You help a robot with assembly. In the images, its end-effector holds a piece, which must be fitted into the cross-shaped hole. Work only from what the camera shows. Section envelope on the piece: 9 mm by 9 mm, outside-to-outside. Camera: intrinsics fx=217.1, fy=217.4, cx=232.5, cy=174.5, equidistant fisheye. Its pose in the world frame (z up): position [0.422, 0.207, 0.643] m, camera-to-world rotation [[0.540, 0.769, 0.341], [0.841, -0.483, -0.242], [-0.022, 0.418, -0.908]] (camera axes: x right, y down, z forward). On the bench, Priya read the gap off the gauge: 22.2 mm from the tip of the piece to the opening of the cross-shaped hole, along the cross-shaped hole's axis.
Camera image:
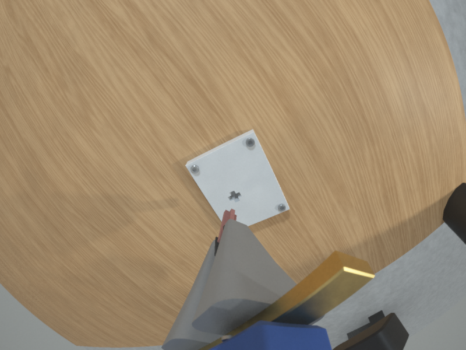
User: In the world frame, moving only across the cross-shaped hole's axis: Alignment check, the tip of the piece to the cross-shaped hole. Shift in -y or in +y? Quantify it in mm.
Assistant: 3.0 mm +y
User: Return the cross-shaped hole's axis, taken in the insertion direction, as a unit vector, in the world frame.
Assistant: [0.00, 0.00, -1.00]
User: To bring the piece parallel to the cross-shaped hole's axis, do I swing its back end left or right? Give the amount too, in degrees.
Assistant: Unclear from this view: probably between 3 degrees left and 30 degrees right. I'd look again from closer, or from another side.
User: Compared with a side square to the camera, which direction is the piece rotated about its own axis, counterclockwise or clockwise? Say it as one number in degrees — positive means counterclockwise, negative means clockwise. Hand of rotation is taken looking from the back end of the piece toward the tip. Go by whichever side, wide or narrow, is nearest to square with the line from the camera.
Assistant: -21
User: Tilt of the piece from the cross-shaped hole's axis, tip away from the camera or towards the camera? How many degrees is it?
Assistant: Unclear from this view: probably between 26 degrees towards and 13 degrees away. A closer look or another angle would help.
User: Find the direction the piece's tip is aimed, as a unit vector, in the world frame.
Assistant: [0.08, 0.01, -1.00]
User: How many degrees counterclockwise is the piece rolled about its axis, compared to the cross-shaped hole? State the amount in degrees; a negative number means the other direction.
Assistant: 34
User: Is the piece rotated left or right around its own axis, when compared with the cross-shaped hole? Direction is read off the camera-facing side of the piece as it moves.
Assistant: left
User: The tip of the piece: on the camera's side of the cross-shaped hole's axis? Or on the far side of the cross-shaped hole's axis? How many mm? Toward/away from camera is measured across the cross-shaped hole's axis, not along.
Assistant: 1.3 mm to the far side
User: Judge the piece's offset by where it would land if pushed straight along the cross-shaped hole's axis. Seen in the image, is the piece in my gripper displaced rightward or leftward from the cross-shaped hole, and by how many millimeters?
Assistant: Leftward, 2.7 mm
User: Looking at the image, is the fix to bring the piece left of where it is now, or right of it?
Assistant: The fix is to bring it right.
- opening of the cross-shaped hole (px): [234, 196]
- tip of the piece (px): [230, 213]
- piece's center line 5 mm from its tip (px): [229, 217]
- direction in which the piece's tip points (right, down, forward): [0.07, -0.36, 0.93]
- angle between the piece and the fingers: 9 degrees
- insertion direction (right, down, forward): [0.02, -0.42, 0.91]
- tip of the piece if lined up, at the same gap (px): [234, 212]
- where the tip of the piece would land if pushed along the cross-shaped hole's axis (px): [231, 197]
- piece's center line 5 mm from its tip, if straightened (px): [230, 218]
